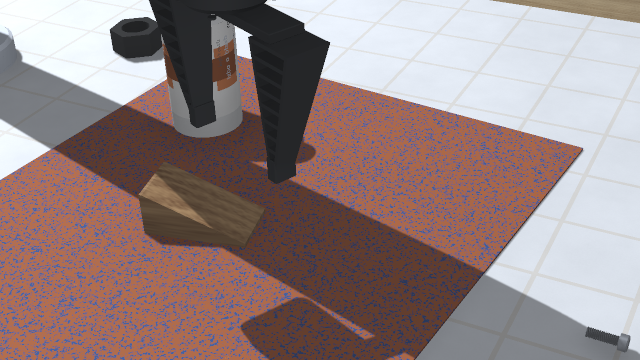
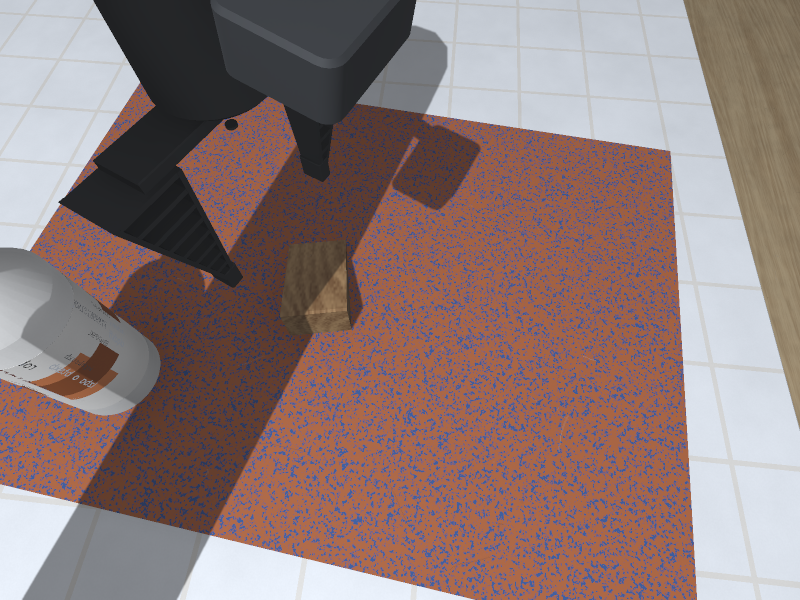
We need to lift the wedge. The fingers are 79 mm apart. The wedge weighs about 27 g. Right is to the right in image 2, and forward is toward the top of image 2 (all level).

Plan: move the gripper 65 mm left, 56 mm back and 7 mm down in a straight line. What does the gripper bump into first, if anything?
The bottle
